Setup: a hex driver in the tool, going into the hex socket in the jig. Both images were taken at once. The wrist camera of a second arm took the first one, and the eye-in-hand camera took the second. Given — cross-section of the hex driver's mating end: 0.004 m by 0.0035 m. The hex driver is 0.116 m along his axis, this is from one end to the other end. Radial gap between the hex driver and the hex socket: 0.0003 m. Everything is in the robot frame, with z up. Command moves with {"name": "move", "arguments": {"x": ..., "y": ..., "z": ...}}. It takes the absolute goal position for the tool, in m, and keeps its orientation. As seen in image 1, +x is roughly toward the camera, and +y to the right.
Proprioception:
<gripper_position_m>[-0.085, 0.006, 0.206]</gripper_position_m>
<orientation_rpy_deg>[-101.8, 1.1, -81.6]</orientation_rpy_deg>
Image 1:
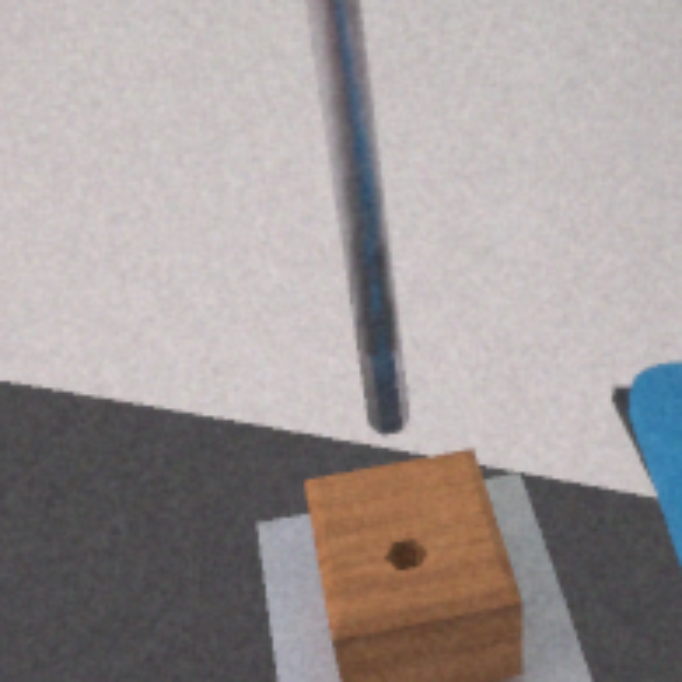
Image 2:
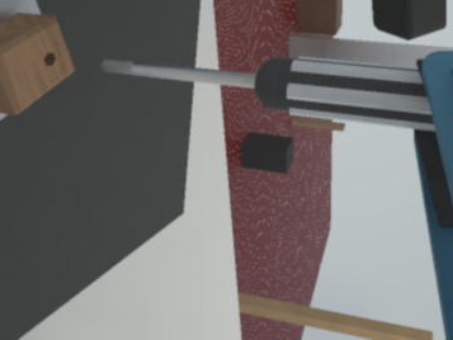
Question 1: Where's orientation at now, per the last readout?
[-101.8, 1.1, -81.6]
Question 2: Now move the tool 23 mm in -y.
{"name": "move", "arguments": {"x": -0.085, "y": -0.017, "z": 0.206}}
